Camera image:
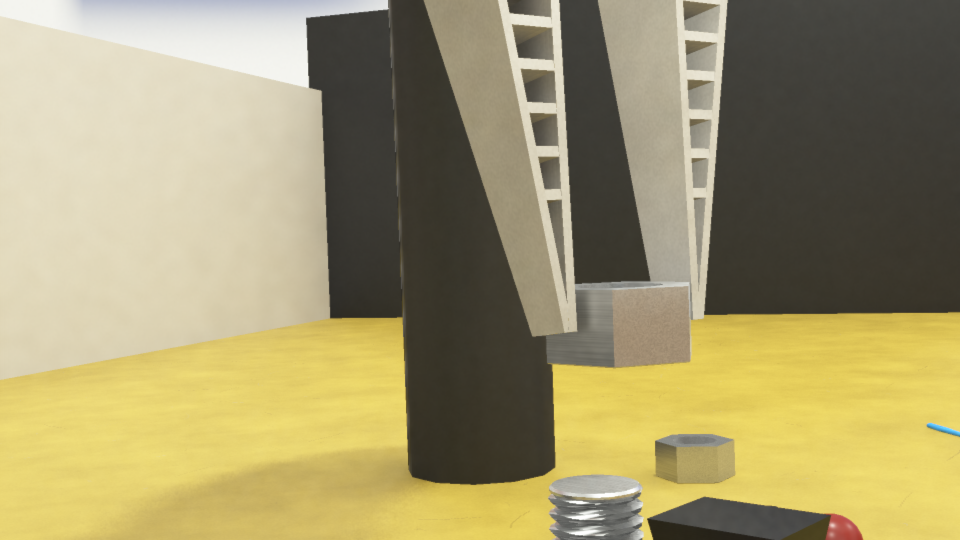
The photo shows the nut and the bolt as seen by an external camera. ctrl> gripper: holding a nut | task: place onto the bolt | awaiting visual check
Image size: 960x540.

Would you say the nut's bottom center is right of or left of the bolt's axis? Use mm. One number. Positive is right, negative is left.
+7

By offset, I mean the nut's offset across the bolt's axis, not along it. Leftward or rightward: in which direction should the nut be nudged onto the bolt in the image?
Leftward

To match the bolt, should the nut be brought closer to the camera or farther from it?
Closer
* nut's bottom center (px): x=621, y=358
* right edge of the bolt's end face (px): x=638, y=483
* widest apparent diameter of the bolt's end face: 87 px
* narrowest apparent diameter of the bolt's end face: 19 px
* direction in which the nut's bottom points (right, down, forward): [0.03, 1.00, 0.03]
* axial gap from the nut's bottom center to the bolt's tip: 23 mm
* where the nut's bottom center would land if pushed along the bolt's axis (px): x=623, y=455
